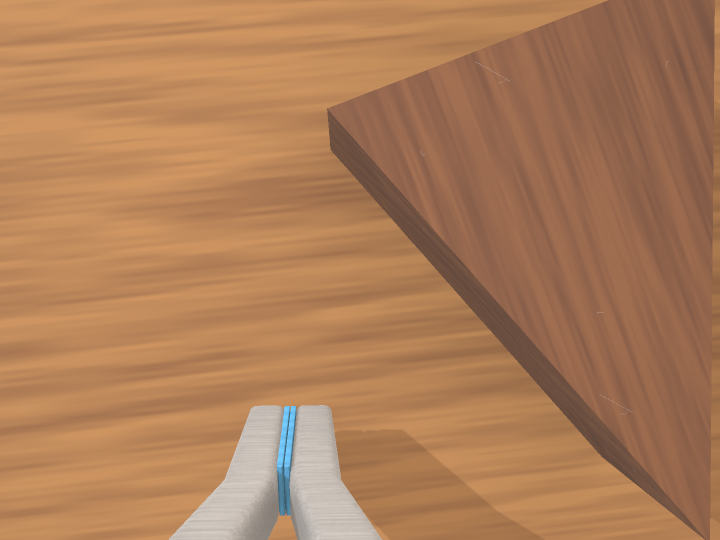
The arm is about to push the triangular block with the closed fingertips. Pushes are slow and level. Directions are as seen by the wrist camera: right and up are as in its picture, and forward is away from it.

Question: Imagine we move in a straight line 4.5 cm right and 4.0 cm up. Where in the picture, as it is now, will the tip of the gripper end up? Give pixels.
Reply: [509, 234]

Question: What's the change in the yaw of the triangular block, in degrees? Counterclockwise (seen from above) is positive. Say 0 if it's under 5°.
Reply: 0

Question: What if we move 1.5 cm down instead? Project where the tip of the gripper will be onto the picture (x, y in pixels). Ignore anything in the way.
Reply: [291, 503]
